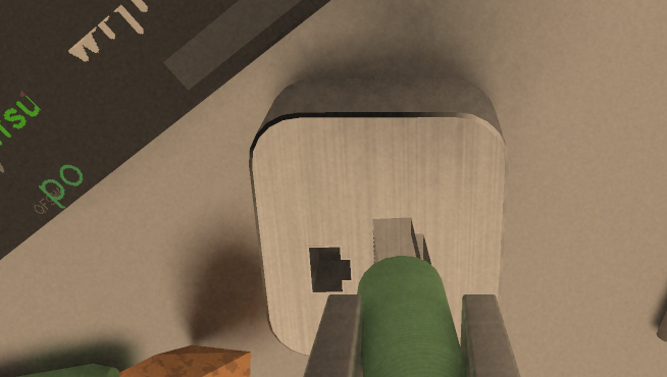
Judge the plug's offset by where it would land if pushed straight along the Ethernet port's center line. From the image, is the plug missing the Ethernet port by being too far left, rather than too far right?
No
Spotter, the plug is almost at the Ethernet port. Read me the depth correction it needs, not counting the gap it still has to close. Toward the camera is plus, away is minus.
-28 mm
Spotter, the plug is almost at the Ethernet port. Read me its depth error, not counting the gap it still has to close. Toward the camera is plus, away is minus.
+28 mm
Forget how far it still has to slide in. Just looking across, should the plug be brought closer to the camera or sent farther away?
farther away
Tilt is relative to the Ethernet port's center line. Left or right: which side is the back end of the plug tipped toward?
Right
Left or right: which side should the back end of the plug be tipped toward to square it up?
Left
